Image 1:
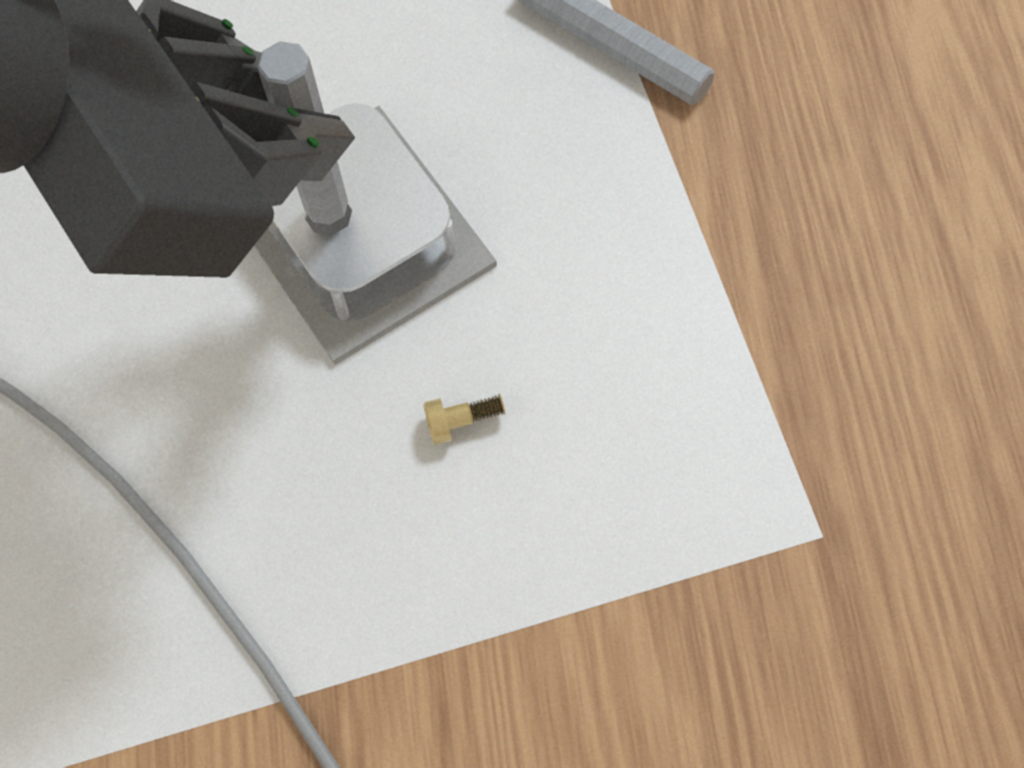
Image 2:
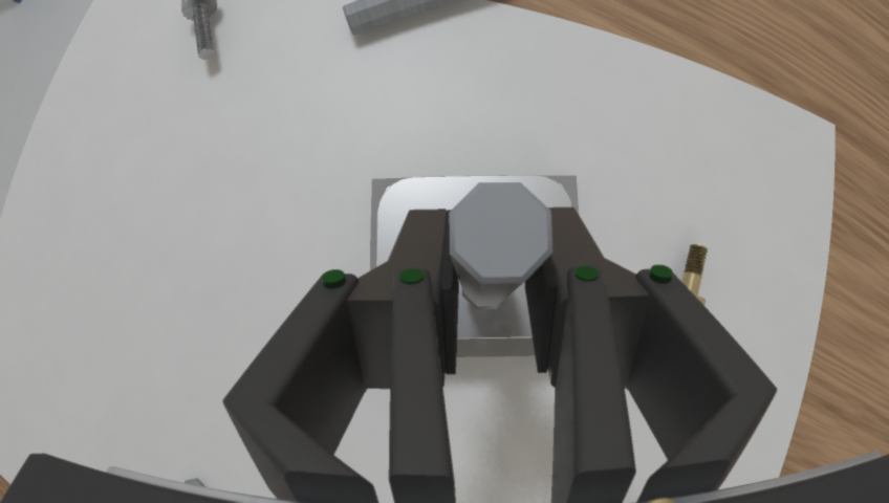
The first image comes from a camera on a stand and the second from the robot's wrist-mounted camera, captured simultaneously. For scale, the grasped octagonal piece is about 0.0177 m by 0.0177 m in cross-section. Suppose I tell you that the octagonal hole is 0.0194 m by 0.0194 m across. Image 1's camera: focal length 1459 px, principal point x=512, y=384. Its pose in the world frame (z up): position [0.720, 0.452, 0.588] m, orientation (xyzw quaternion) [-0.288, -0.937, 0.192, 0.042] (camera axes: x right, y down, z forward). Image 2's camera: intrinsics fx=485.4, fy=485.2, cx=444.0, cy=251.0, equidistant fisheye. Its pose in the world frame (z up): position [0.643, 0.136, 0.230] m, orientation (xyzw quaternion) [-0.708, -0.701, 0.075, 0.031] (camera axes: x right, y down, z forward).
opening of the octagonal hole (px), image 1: x=328, y=214
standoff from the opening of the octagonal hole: 7 mm
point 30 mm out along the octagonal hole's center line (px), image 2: x=488, y=277
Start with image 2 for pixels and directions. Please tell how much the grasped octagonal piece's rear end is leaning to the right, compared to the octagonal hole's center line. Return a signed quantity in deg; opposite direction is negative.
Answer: 0.0
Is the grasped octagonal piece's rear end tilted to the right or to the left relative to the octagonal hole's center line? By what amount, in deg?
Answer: 0.0 degrees
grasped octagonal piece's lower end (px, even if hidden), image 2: x=486, y=283
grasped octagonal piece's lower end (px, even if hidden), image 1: x=326, y=206
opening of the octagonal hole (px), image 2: x=486, y=285
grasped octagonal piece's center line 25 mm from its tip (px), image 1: x=317, y=176
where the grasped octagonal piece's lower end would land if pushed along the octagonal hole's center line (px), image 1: x=328, y=214
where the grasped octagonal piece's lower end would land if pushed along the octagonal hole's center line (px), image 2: x=486, y=284
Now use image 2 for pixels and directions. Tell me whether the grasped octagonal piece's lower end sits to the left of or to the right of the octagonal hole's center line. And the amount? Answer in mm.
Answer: 0 mm
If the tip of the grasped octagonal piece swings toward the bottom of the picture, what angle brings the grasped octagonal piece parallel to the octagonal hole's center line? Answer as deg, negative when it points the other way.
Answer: 0.0
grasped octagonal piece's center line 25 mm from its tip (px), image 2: x=488, y=277
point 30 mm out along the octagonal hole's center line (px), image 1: x=317, y=178
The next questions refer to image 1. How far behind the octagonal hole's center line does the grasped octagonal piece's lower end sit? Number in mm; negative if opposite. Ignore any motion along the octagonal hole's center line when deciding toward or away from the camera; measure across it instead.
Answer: 0
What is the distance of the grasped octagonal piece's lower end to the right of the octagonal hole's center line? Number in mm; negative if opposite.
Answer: 0
